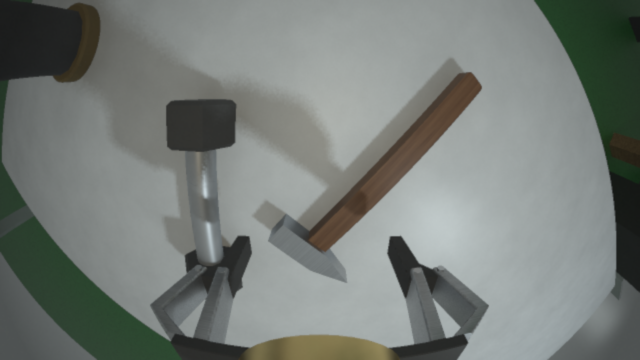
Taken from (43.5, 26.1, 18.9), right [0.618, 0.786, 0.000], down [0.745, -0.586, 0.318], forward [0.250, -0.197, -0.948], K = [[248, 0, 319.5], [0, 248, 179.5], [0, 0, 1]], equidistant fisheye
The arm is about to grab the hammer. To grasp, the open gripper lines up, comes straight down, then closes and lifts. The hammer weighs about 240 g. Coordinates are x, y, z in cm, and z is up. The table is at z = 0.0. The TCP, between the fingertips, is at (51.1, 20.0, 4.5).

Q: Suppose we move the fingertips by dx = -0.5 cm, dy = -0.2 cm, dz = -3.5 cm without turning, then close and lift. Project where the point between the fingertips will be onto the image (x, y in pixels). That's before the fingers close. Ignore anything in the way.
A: (314, 220)

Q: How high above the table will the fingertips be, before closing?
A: 1.0 cm

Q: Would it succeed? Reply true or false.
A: true

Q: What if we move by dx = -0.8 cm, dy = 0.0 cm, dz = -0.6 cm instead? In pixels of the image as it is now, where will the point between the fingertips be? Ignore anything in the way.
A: (312, 234)

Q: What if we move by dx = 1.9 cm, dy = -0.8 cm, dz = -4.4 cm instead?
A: (326, 237)

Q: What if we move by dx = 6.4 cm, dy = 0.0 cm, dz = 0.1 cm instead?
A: (368, 296)
